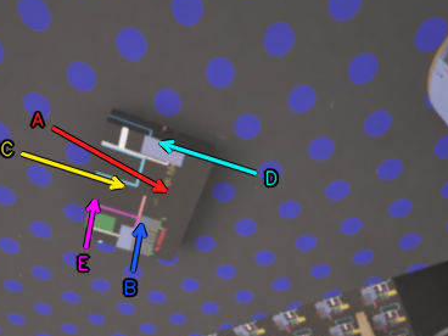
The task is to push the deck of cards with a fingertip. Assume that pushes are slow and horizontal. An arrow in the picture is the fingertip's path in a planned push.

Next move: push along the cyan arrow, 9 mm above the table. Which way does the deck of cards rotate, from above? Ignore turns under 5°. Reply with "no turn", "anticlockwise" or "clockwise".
anticlockwise
